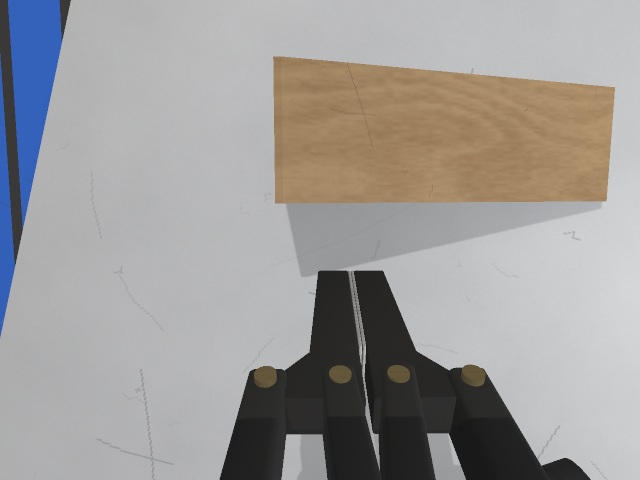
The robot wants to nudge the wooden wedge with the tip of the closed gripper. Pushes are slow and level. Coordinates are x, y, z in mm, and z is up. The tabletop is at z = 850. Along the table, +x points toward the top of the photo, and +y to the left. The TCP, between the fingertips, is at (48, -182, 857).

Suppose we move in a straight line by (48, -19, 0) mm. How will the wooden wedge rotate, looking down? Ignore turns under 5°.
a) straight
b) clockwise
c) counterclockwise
a

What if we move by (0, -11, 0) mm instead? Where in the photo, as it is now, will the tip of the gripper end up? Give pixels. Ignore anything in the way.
(384, 283)
